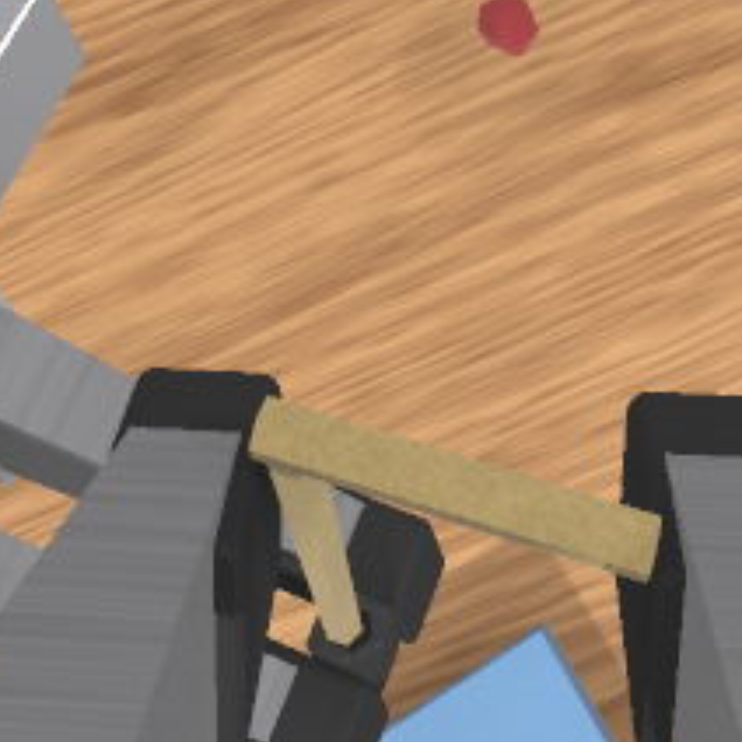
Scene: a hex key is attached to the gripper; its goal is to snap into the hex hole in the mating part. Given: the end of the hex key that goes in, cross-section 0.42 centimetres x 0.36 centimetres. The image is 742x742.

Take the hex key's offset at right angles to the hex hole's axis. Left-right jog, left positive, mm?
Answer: -1 mm
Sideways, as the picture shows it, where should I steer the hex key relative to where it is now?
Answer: Further right
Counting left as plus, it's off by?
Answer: 1 mm
